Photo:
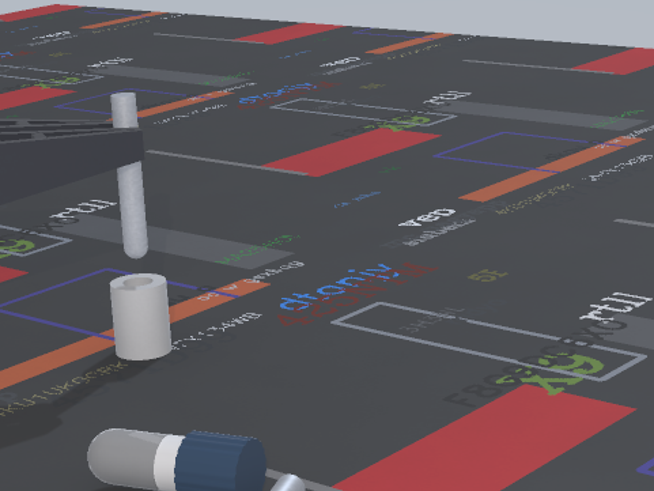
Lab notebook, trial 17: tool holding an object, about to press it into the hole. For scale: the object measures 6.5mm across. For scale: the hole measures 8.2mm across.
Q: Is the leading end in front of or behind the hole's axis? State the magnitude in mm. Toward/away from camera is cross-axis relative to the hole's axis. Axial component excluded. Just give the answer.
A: behind, 1 mm
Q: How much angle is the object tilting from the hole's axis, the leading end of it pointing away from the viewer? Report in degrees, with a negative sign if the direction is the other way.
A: 0
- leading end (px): (136, 258)
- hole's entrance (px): (137, 281)
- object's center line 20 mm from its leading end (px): (130, 185)
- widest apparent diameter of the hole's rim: 31 px
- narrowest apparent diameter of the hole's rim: 9 px
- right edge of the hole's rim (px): (153, 280)
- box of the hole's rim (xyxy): [122, 277, 153, 286]
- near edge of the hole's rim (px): (138, 286)
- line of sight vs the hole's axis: 73°
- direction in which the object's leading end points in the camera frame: [0.06, 0.96, 0.28]
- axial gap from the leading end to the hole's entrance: 6 mm
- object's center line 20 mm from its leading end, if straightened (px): (130, 185)
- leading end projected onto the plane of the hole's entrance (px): (138, 280)
